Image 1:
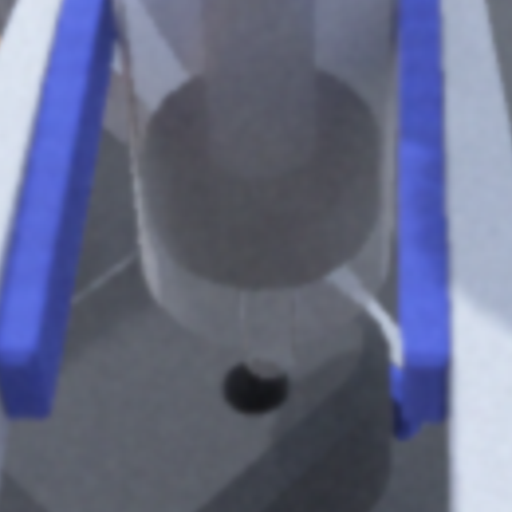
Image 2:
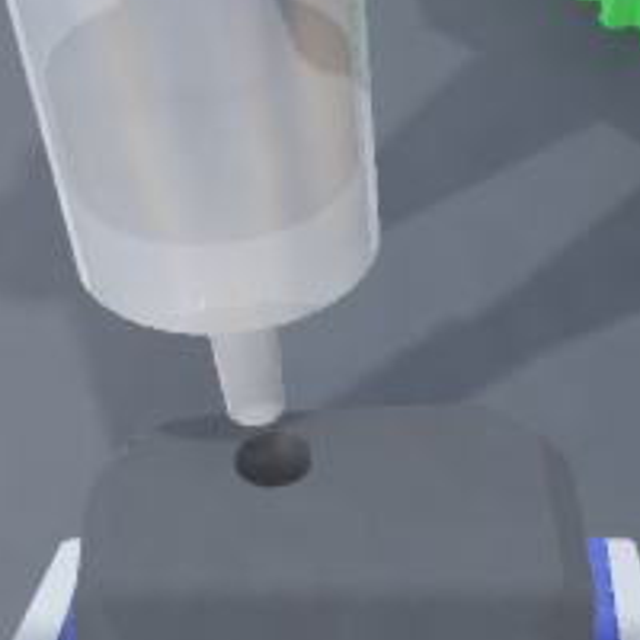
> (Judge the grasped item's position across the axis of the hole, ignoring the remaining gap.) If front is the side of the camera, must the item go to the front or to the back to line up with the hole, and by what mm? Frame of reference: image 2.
To the front, 1 mm.
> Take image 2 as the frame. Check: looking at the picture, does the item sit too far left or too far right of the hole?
Too far left
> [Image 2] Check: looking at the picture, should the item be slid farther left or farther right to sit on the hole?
Farther right
